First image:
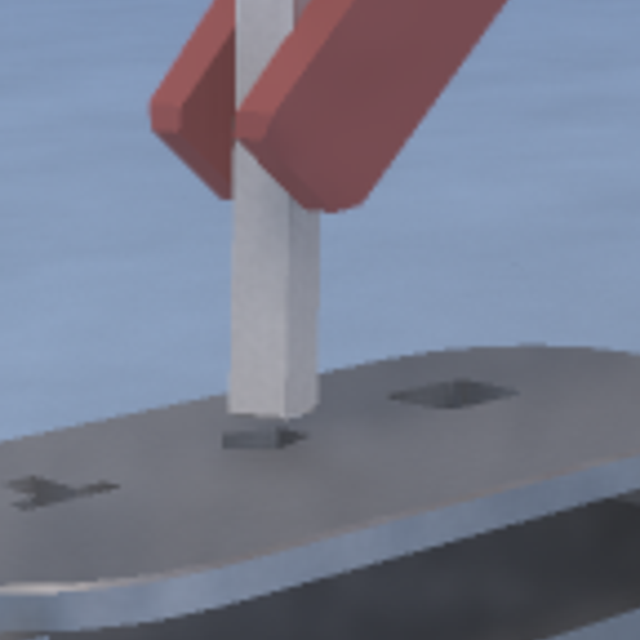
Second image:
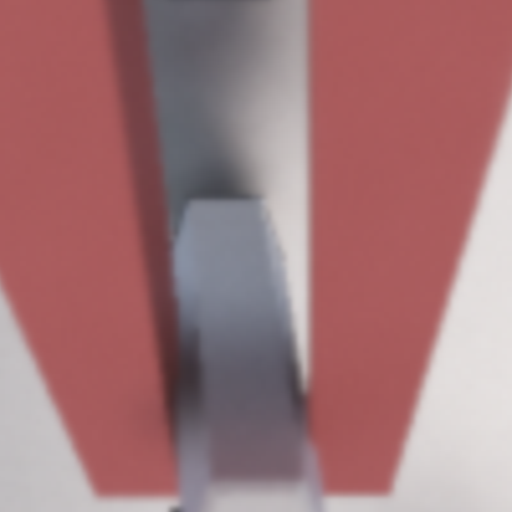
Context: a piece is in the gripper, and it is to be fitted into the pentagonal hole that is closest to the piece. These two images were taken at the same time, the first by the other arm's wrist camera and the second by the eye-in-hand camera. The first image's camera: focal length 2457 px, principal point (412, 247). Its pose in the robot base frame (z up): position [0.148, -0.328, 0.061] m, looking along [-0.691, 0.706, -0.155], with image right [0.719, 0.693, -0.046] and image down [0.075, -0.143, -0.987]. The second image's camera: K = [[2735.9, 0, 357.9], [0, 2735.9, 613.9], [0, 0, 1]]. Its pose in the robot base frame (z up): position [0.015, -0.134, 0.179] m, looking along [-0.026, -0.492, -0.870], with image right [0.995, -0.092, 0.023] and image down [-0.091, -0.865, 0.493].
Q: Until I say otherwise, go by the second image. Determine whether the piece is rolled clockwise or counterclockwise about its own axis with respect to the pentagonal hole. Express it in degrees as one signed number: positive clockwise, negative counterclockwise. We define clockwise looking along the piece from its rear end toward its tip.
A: 0.0

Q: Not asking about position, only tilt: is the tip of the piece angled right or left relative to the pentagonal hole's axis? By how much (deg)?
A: Left, 3.0°

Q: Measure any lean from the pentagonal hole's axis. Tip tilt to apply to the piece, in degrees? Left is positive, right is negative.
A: -3.0°

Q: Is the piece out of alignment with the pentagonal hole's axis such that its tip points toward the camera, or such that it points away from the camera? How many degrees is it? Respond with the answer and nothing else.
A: Away, 3.1°

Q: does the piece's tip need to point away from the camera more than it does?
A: no

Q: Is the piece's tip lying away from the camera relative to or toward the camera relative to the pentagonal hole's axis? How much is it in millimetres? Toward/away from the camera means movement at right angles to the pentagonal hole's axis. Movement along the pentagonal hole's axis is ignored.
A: Toward, 0.7 mm

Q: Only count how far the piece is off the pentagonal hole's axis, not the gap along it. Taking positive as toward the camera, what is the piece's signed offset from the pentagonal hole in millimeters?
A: +0.7 mm
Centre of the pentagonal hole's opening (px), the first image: (262, 438)
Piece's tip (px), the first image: (268, 411)
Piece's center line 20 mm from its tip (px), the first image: (273, 164)
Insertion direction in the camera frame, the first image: [0.05, 0.99, 0.16]
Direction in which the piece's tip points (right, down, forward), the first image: [-0.03, 0.99, 0.16]
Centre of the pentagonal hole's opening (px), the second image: (225, 242)
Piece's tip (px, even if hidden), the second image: (226, 244)
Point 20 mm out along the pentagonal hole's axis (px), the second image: (218, 373)
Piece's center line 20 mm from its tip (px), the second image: (238, 359)
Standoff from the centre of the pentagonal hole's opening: 2.1 mm
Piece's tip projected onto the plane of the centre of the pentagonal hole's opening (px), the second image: (226, 232)
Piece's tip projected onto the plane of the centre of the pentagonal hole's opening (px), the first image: (269, 437)

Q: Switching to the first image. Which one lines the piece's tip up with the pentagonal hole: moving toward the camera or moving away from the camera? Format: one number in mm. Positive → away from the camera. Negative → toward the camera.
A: -0.4
